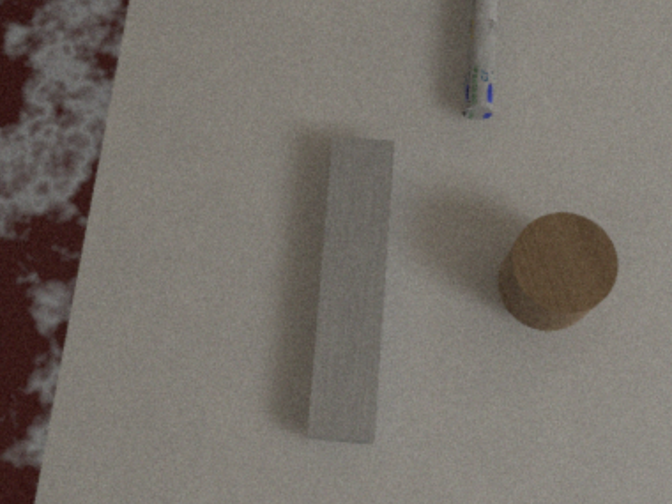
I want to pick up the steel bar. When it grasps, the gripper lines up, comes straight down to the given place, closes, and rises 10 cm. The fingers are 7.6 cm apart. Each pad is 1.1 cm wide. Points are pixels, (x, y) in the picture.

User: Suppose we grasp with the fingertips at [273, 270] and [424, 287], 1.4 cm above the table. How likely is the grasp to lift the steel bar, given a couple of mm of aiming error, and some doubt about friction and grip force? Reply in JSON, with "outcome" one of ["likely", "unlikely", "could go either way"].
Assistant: {"outcome": "could go either way"}
